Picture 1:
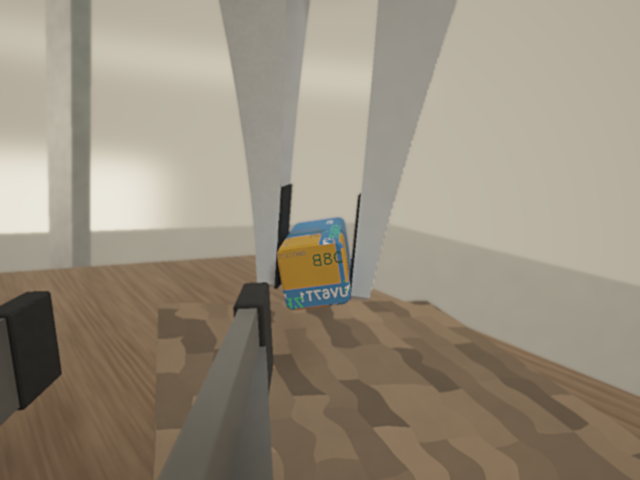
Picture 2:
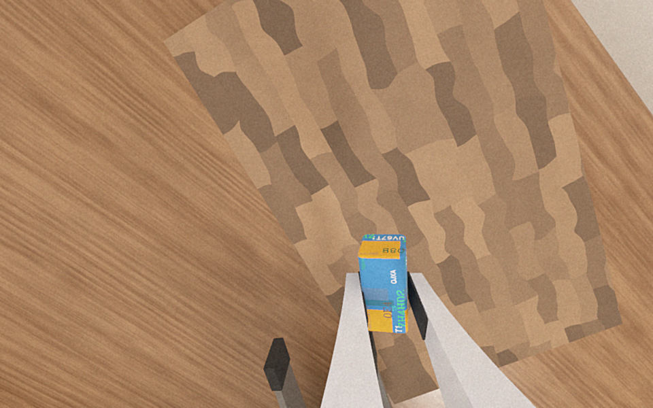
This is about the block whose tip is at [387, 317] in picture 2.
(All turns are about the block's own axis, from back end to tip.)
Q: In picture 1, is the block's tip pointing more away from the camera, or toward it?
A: Toward
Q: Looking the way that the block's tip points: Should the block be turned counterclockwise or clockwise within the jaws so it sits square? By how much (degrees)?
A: Counterclockwise, 14 degrees
